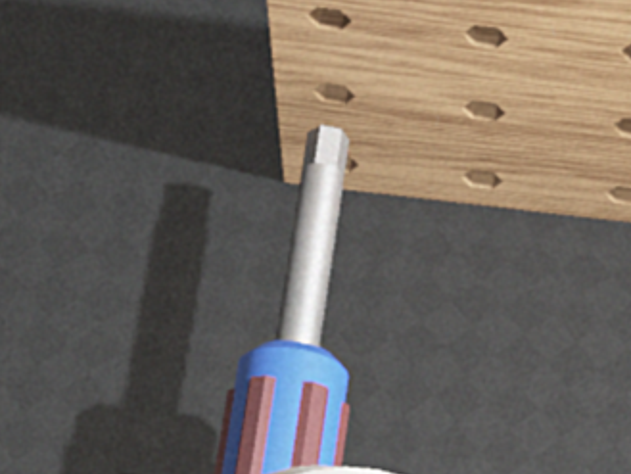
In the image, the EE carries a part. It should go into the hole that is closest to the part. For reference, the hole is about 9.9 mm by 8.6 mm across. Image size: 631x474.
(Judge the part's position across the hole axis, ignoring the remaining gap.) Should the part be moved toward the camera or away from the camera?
toward the camera

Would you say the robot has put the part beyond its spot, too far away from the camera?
Yes

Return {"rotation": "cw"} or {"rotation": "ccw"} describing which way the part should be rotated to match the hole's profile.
{"rotation": "ccw"}

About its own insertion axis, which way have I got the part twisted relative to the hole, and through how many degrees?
Clockwise, through 11 degrees.

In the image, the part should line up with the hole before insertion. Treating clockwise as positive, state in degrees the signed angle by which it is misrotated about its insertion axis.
+11°
